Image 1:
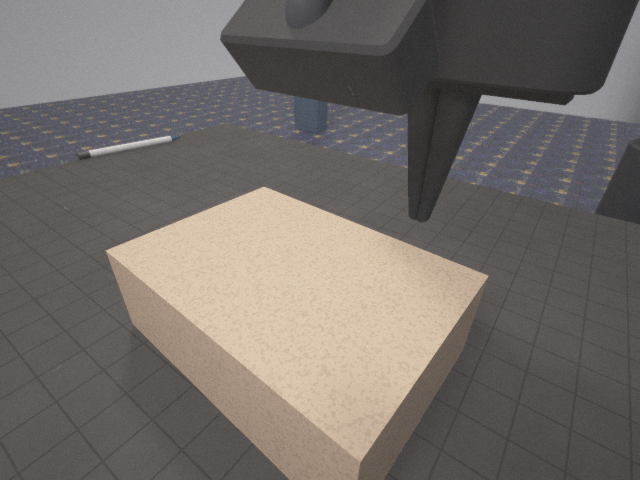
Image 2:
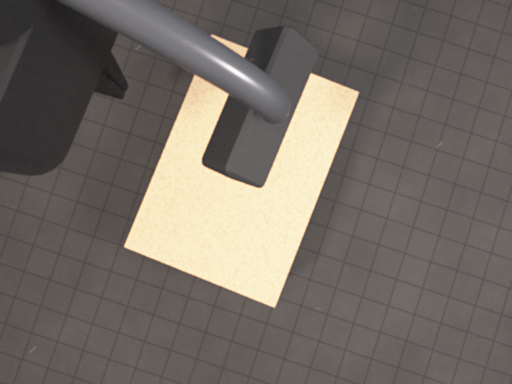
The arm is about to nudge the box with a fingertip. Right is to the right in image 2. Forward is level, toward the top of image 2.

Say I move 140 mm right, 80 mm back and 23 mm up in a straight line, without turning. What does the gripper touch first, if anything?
The box
